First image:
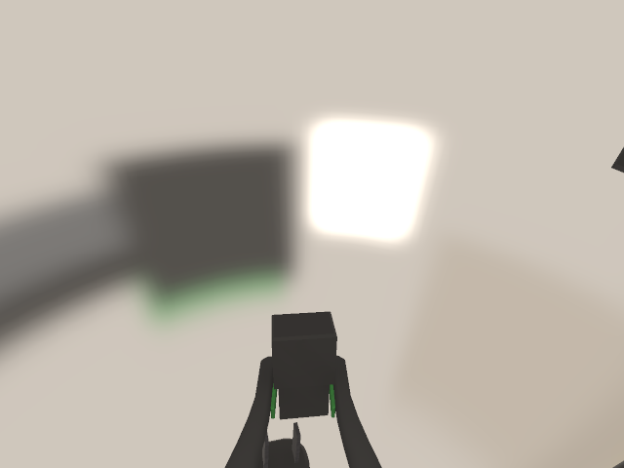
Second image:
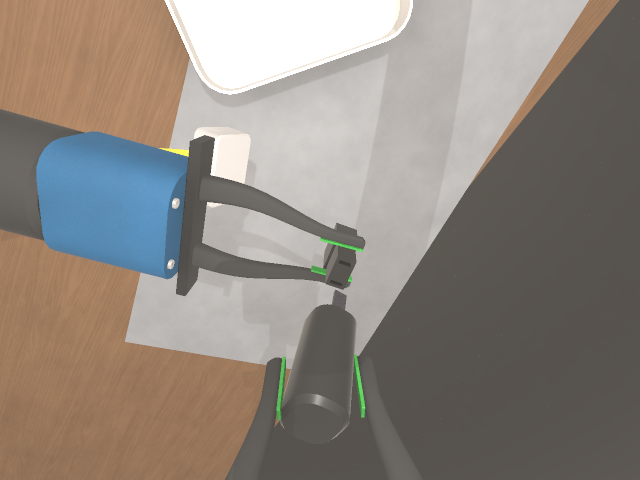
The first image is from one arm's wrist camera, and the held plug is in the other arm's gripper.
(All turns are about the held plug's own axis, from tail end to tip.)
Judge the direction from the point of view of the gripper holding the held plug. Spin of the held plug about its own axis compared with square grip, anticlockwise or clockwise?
clockwise
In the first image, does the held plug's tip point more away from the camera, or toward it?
toward
